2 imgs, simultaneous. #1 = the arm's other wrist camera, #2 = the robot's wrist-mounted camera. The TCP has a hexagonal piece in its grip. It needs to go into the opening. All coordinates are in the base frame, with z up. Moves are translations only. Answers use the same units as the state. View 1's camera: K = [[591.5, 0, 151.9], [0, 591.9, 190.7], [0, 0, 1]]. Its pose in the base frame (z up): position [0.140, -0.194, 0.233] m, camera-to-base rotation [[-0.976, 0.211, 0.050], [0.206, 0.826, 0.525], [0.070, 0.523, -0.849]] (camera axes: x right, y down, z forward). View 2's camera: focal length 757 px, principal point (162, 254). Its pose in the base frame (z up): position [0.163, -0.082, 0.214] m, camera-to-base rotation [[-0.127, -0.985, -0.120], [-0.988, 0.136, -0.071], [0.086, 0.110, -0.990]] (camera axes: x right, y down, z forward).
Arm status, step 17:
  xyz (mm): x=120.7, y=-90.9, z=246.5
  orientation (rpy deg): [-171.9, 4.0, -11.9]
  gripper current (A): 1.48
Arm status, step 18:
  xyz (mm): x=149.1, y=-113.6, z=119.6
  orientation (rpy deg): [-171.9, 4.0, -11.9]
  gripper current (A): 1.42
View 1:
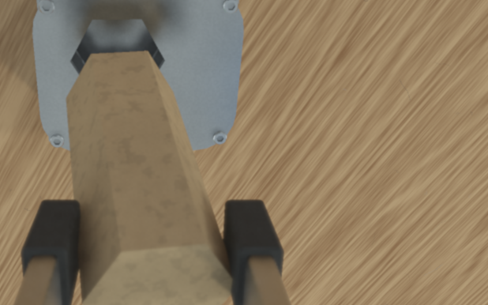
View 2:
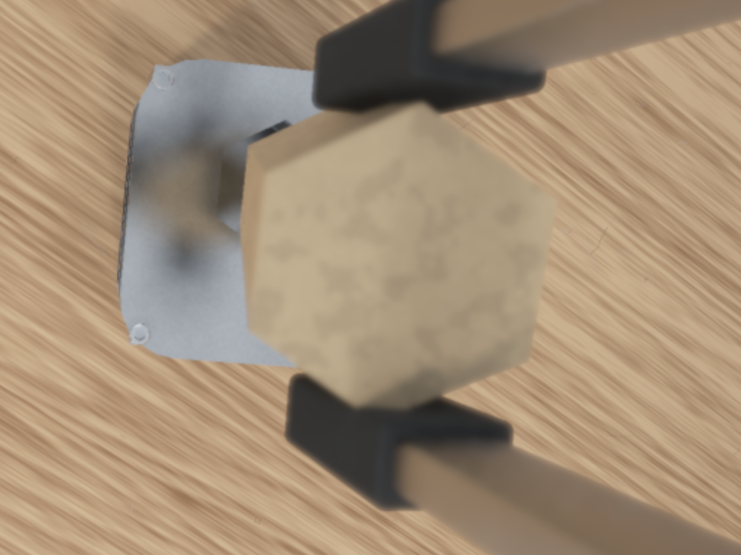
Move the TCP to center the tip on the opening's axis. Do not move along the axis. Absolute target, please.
x=149.2, y=-113.6, z=119.6

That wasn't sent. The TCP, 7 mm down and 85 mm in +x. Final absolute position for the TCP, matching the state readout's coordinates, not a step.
x=234.1, y=-113.6, z=112.6

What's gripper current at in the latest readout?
1.42 A
